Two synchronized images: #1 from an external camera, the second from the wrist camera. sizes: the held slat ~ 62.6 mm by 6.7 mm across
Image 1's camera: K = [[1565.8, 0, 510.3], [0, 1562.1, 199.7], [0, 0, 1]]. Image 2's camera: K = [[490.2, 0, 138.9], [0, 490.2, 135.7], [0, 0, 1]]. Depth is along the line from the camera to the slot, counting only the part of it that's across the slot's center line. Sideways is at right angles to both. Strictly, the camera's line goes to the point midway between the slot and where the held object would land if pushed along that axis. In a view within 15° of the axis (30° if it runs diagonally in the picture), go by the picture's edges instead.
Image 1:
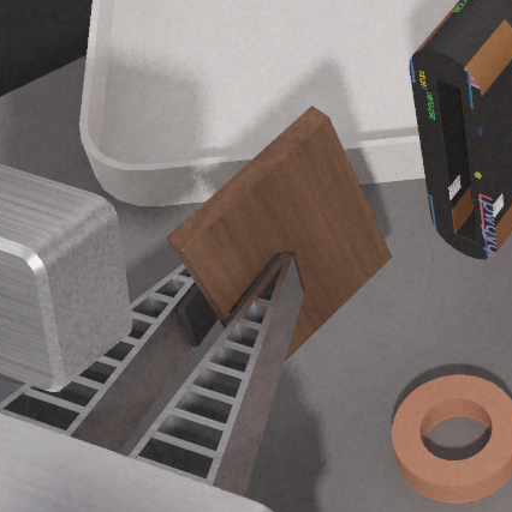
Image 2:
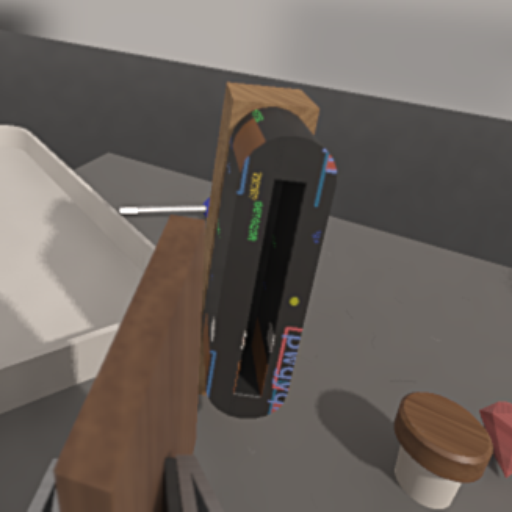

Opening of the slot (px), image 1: [457, 165]
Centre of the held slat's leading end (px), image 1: [354, 185]
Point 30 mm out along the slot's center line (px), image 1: [395, 243]
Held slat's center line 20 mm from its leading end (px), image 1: [300, 235]
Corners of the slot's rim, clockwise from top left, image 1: [435, 79], [459, 89], [476, 243], [455, 233]
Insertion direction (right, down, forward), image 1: [0.51, -0.68, 0.53]
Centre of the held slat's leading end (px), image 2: [185, 339]
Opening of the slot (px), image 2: [267, 297]
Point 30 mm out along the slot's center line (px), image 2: [292, 395]
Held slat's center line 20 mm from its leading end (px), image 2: [160, 423]
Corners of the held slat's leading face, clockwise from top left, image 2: [170, 213], [205, 219], [196, 438], [169, 431]
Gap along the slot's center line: 19 mm
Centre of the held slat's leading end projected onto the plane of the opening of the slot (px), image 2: [184, 286]
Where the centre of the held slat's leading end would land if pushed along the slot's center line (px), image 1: [393, 138]

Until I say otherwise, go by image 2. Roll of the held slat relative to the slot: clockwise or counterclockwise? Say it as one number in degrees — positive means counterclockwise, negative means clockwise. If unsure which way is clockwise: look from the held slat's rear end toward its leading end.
5

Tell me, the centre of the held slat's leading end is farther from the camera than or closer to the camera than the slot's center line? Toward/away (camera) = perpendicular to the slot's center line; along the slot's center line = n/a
Closer

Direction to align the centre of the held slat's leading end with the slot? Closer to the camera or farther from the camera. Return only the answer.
Farther

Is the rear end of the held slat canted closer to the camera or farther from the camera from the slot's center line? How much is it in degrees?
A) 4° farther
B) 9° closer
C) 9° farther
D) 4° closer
A

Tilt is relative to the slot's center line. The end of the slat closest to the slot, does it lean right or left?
It leans right.

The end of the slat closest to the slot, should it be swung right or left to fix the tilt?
It should be swung left.

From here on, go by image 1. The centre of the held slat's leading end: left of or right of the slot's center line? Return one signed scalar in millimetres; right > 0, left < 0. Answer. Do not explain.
-18

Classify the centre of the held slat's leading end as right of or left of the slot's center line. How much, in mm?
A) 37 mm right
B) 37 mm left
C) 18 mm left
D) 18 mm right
C
